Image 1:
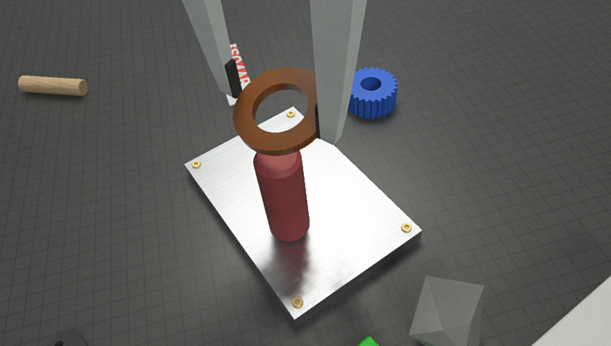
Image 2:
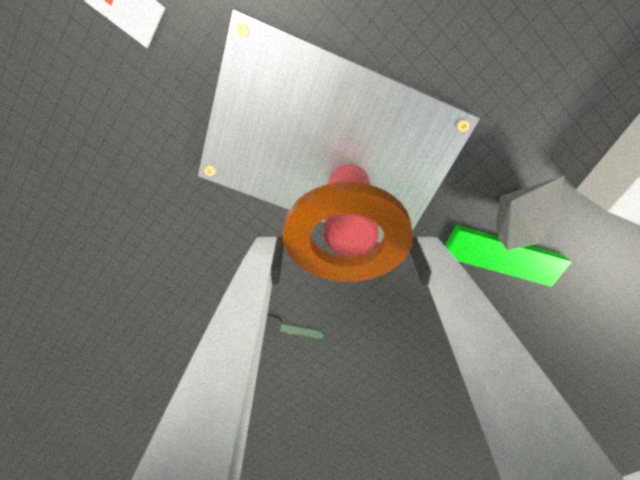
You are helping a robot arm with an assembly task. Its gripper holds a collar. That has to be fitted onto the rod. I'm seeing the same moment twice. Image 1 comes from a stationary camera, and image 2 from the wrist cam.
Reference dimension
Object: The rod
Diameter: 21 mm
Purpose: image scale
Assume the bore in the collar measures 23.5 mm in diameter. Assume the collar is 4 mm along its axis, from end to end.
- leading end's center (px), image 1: (282, 113)
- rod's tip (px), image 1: (276, 156)
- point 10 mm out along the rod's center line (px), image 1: (273, 140)
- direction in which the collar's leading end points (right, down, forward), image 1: [0.23, 0.44, 0.87]
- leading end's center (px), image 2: (347, 232)
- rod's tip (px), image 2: (351, 236)
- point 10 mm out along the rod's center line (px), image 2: (351, 250)
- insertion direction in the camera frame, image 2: [0.05, -0.51, 0.86]
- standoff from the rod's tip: 15.5 mm
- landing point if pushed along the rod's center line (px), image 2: (346, 211)
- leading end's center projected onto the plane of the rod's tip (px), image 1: (286, 139)
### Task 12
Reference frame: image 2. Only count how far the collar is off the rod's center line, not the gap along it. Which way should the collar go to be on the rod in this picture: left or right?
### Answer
right
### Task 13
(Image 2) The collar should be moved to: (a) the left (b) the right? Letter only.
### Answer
b
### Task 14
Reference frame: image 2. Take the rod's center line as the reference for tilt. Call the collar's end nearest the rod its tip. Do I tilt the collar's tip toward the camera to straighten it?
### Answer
No.
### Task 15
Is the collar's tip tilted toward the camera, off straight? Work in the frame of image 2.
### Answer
Yes.
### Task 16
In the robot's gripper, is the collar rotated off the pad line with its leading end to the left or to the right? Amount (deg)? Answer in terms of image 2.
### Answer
right, 3 degrees
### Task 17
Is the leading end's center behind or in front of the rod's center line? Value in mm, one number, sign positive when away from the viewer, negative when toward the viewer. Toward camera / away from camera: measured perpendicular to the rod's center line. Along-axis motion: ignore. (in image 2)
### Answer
-10.5
